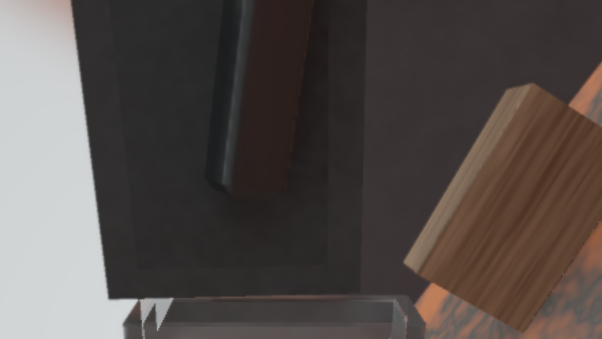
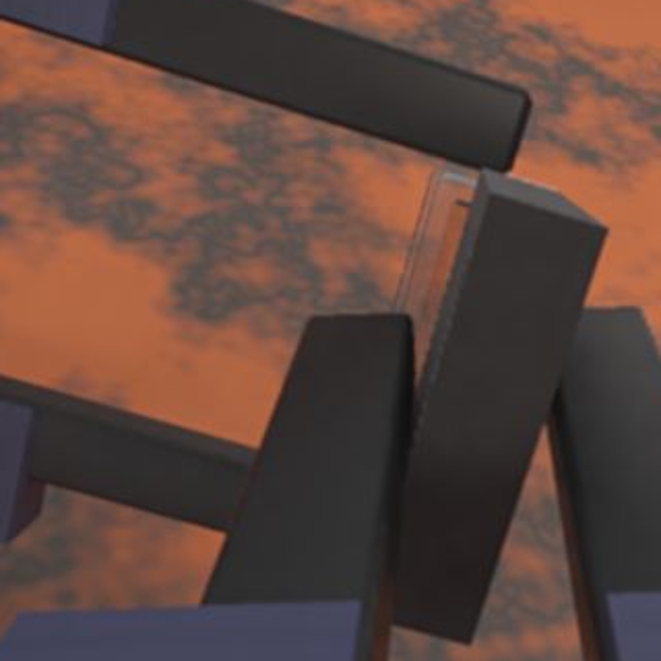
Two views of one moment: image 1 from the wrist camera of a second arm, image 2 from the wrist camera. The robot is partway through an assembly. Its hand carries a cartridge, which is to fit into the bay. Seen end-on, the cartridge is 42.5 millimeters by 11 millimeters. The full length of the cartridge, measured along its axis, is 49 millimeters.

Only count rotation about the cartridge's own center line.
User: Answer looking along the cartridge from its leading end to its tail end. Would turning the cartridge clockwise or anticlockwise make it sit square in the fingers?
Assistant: Clockwise
